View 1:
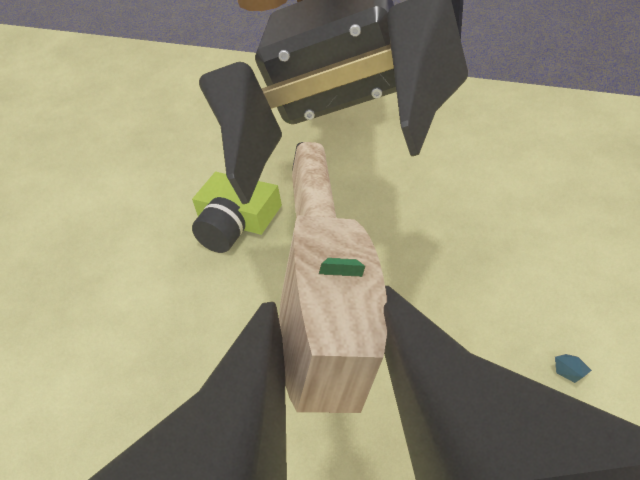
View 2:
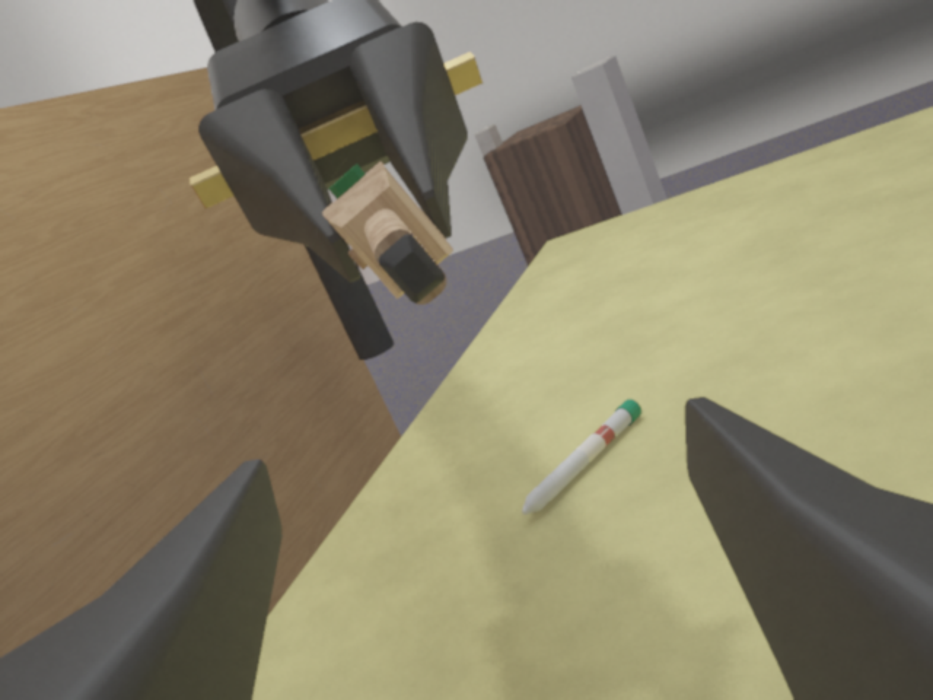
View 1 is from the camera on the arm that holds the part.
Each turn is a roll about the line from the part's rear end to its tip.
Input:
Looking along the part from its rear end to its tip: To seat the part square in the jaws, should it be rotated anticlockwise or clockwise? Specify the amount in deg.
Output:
anticlockwise, 16 degrees

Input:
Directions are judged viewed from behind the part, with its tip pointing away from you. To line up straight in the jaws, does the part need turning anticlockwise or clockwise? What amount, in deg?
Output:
anticlockwise, 16 degrees
